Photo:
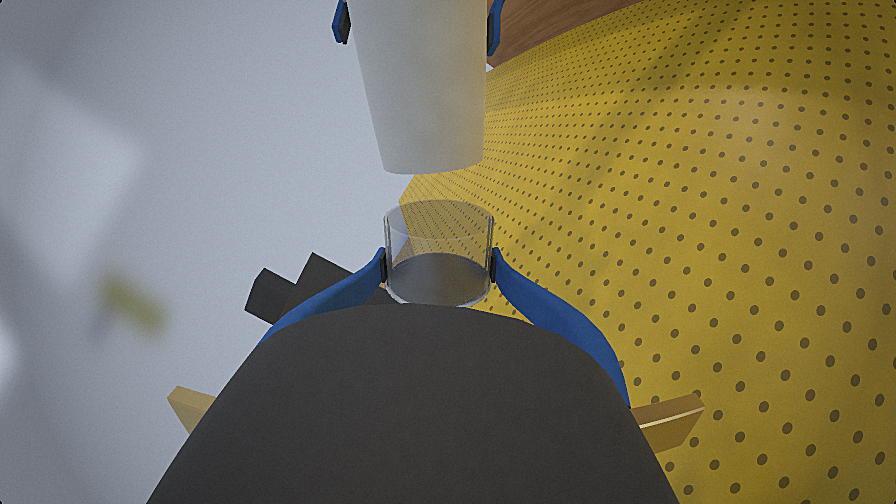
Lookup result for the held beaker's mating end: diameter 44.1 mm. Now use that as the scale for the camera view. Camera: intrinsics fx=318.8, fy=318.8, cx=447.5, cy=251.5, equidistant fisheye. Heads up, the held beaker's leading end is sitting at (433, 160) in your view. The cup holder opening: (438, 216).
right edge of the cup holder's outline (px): (490, 217)
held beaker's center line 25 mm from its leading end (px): (427, 104)
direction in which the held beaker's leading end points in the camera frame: [0.08, 0.87, 0.49]
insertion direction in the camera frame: [-0.02, 0.88, 0.47]
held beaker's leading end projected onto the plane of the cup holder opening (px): (432, 211)
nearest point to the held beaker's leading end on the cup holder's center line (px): (439, 163)
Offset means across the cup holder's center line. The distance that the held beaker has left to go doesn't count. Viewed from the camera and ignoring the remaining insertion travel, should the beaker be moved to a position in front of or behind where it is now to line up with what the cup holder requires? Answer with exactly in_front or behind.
in_front
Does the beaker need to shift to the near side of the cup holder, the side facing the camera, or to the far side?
near
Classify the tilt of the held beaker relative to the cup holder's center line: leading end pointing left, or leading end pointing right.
right
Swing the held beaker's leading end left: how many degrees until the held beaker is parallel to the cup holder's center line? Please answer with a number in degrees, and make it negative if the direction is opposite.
6
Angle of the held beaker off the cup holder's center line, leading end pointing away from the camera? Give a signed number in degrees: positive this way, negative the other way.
1
